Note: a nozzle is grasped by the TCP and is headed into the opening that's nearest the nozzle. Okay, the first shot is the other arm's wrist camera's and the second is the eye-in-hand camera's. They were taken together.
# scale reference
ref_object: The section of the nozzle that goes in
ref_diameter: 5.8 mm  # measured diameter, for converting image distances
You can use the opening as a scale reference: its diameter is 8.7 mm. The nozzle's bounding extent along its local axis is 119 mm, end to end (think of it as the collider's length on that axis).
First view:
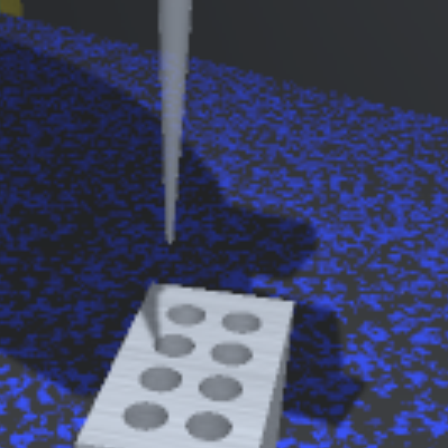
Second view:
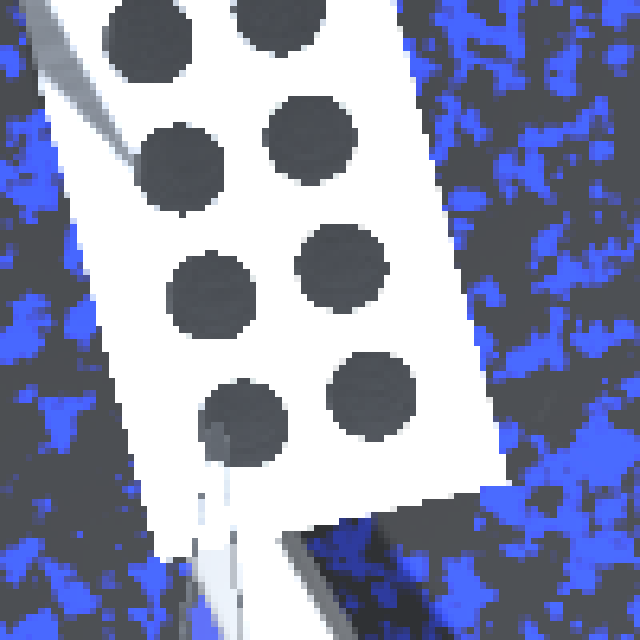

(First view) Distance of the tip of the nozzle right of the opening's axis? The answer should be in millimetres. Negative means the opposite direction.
1.1
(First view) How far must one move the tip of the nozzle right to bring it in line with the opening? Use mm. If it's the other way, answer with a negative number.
-1.1
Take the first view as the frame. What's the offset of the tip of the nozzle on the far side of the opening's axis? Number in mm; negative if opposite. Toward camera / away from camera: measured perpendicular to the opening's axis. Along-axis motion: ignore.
0.4
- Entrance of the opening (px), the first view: (160, 378)
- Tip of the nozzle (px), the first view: (169, 241)
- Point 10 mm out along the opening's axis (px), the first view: (161, 338)
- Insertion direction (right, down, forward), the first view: [0.01, 0.78, 0.62]
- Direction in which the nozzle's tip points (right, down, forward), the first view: [0.00, 0.78, 0.62]
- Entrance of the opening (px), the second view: (212, 297)
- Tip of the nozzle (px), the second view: (217, 429)
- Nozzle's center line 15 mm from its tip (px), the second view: (215, 523)
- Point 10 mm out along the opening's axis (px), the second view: (210, 337)
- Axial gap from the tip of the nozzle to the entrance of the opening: 31.0 mm
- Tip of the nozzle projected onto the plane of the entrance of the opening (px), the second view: (220, 287)
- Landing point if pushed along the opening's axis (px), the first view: (166, 377)
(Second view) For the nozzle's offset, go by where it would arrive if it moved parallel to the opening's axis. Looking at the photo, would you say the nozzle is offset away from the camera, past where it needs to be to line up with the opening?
No
